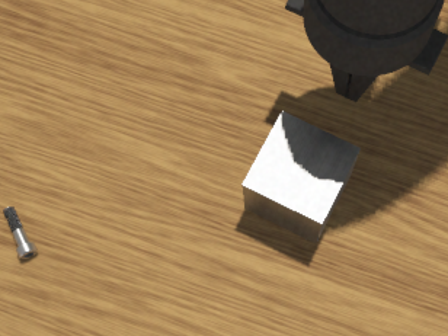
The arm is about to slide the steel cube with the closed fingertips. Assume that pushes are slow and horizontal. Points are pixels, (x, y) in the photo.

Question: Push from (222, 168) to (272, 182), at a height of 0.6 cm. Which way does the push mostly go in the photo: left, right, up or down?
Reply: right

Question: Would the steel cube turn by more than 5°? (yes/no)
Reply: no
